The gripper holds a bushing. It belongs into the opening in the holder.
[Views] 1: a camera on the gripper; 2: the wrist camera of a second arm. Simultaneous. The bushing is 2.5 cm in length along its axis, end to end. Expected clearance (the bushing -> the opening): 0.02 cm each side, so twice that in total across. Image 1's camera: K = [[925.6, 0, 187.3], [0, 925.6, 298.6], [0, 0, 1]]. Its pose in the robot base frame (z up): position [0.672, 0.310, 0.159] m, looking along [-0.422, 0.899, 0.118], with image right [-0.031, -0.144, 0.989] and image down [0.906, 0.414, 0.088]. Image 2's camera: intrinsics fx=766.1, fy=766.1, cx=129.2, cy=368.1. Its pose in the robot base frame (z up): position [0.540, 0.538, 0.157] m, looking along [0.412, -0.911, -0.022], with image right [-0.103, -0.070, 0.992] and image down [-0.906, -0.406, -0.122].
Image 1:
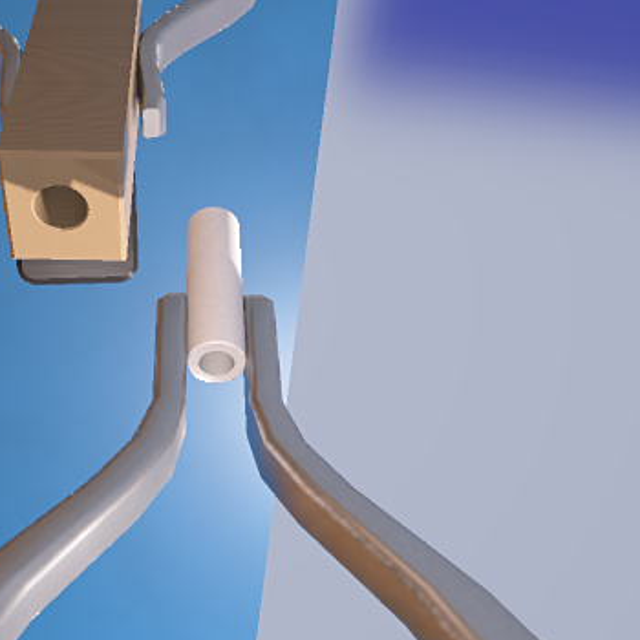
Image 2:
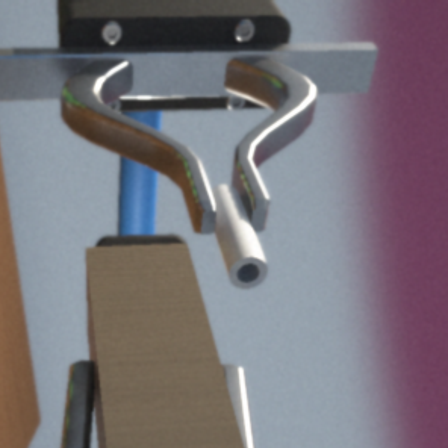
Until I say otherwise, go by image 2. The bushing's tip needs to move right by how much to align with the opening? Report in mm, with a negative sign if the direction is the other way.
-20.4
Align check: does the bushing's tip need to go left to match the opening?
Yes
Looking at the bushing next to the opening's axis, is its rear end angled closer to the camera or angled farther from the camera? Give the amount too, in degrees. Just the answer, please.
0 deg
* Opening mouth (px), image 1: (60, 208)
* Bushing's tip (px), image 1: (212, 227)
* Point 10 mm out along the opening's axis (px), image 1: (51, 254)
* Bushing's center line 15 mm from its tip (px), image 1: (214, 302)
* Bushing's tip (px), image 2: (248, 273)
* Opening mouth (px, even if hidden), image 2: (132, 290)
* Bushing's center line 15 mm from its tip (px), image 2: (231, 227)
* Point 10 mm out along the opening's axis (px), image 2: (126, 257)
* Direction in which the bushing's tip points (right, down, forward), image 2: [0.10, 0.68, -0.73]
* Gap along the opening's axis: 3.0 mm
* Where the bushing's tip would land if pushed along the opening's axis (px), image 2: (252, 283)
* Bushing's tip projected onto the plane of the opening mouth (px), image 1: (212, 214)
